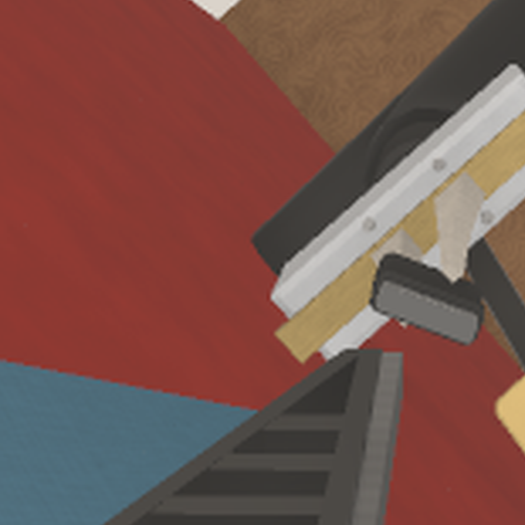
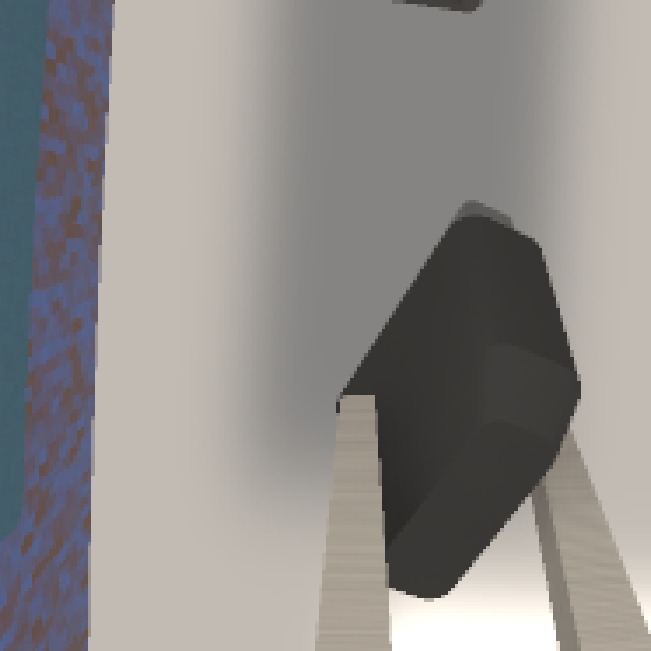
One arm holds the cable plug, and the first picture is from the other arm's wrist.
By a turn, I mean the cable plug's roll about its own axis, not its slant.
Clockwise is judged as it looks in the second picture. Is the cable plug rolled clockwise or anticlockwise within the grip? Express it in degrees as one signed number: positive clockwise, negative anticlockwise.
27
